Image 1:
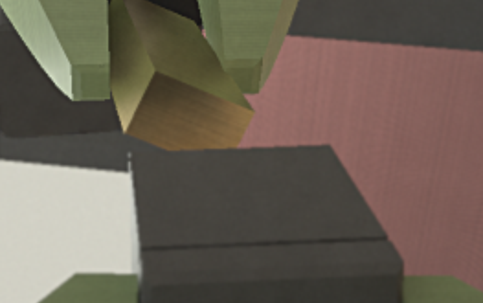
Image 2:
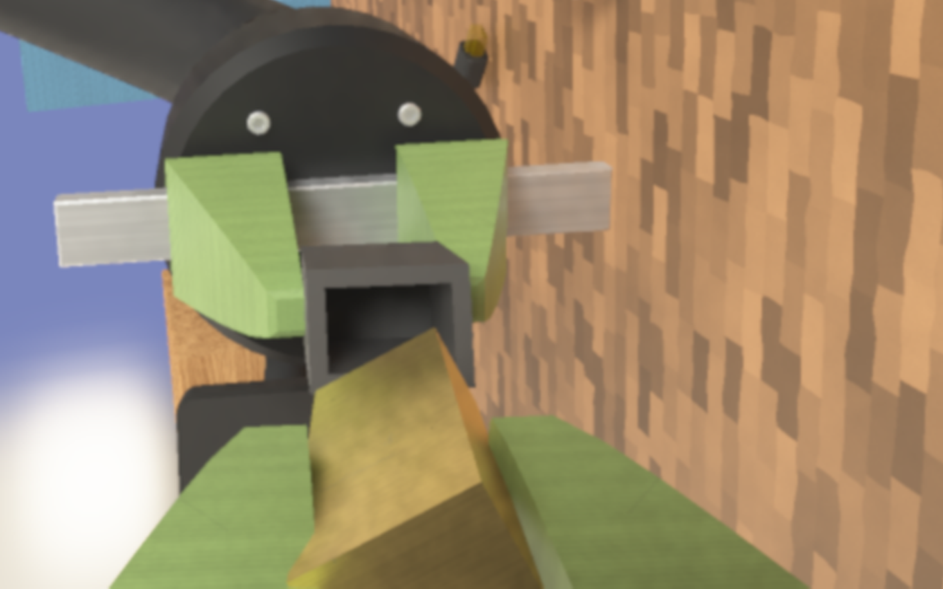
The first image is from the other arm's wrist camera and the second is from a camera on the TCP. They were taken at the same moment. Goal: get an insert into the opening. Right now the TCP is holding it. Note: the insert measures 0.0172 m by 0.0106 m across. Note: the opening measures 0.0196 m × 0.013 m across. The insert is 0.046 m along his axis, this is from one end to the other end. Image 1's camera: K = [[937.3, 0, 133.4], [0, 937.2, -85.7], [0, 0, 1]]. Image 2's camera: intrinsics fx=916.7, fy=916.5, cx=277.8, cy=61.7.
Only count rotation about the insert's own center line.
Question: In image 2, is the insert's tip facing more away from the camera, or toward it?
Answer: away

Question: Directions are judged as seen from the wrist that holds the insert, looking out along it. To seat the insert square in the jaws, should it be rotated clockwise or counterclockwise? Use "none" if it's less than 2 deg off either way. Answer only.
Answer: clockwise
